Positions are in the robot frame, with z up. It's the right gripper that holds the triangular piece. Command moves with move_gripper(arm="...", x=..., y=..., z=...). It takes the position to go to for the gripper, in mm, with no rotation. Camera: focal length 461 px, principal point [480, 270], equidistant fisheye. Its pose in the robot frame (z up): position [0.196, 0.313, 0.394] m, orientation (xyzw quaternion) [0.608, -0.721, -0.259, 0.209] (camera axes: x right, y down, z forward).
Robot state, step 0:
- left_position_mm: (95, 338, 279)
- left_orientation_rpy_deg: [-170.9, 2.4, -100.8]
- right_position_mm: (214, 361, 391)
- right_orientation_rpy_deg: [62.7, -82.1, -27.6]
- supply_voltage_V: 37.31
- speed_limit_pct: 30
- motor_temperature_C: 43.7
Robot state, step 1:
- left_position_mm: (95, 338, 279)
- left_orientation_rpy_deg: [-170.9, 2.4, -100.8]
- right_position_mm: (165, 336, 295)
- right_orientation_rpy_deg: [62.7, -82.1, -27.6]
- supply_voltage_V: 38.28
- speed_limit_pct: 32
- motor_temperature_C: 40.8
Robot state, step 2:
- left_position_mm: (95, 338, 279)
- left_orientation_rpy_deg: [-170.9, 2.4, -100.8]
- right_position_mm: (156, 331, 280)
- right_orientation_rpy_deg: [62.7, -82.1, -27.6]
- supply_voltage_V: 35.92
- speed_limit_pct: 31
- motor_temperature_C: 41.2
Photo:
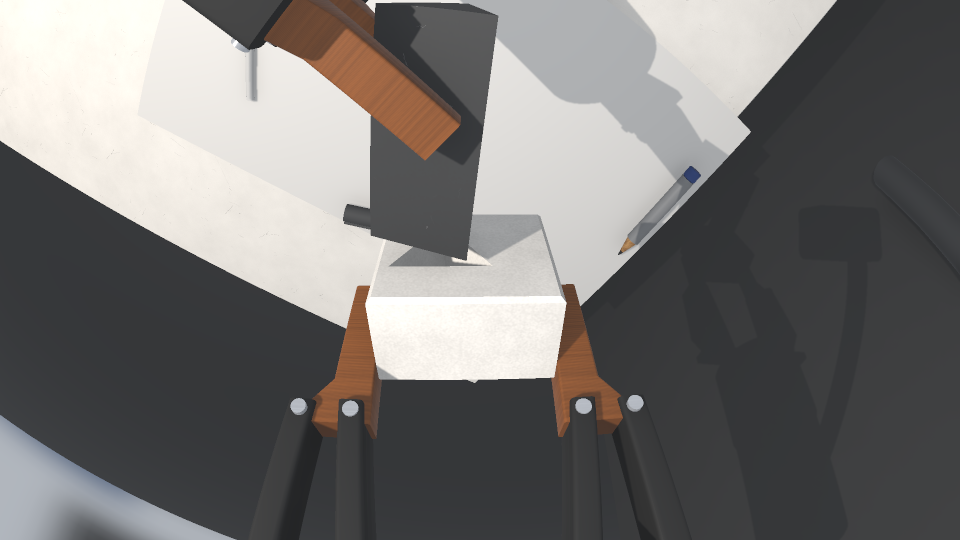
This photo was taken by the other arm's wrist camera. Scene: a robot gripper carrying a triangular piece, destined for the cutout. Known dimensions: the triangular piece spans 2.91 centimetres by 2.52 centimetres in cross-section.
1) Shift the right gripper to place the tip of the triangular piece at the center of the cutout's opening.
move_gripper(arm="right", x=150, y=328, z=281)
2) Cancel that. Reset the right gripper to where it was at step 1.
move_gripper(arm="right", x=165, y=336, z=295)
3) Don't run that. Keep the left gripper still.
move_gripper(arm="left", x=95, y=338, z=279)
